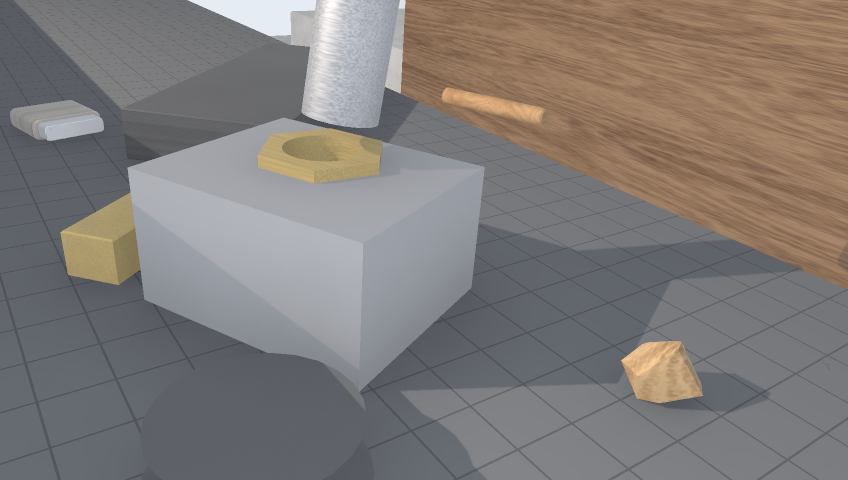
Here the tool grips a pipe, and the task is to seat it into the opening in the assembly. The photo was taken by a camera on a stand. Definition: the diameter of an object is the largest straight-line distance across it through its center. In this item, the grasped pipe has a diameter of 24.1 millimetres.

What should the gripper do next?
Swing the pipe's rear end 8° to the left and 4° toward the viewer, pivoting on its leading end. Move the pipe 5.3 mm to the left and 1.9 mm toward the viewer. Then guide it straight in.
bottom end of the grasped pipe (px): [340, 117]
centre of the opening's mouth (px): [323, 147]
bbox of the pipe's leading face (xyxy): [301, 107, 378, 127]
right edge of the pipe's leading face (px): [378, 123]
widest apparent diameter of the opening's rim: 82 px
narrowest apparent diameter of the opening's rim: 26 px
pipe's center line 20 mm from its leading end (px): [350, 52]
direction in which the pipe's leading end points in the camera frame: [-0.19, 0.92, 0.34]
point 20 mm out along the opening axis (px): [323, 84]
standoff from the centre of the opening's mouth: 9.4 mm
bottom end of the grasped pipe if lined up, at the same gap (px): [323, 118]
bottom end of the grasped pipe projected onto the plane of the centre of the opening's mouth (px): [339, 146]
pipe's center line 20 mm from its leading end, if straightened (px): [341, 52]
